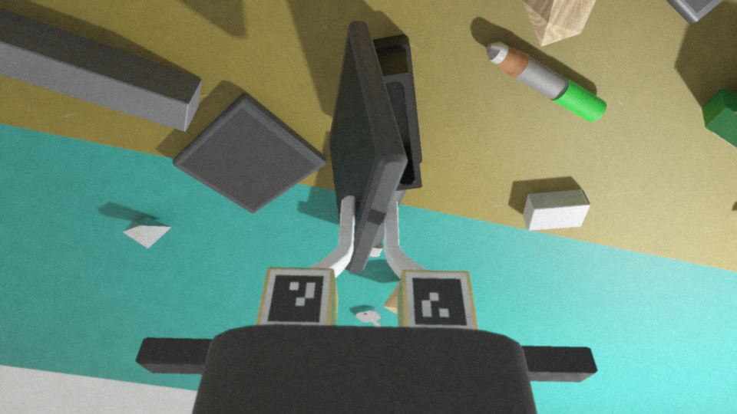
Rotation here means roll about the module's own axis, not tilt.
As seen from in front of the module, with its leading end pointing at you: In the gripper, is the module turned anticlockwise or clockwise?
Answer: anticlockwise
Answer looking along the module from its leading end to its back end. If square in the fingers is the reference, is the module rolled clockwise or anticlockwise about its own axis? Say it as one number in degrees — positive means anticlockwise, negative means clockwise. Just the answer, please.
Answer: +11
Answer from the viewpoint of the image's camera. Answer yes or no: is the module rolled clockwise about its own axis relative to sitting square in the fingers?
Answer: yes
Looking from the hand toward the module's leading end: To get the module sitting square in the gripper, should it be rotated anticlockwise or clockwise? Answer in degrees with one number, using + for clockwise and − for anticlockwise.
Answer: -11
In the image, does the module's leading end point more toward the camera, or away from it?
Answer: away
